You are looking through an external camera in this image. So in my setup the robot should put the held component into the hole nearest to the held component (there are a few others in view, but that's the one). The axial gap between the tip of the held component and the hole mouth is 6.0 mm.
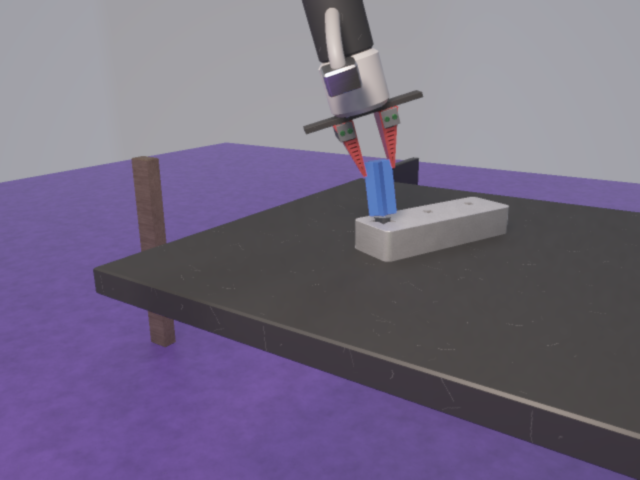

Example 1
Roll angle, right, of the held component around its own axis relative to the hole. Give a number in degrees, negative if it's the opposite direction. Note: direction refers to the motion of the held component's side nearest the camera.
2
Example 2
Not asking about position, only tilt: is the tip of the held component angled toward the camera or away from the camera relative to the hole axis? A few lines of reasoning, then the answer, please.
If it were straight, the held component would be seen about 75° from end-on
It's seen about 79° from end-on
Its upper end leans 79 - 75 = 4° away from the camera, so its tip points toward the camera
Answer: Toward
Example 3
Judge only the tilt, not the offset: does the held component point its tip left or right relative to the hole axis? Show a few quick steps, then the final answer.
Tip at (382, 214)
50 mm back along its center line: (377, 168)
If it were straight, that would be at (384, 169)
The difference has a component of 6.1 px left
At about 0.94 px/mm, that's 6.1 / 0.94 = 6.5 mm
Its upper end leans asin(6.5 / 50) = 7° that way, so its tip points right
Answer: Right
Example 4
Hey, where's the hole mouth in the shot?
(382, 220)
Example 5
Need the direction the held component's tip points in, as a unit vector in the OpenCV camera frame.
[0.13, 0.97, 0.22]
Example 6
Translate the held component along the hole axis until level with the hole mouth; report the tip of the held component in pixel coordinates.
(382, 219)
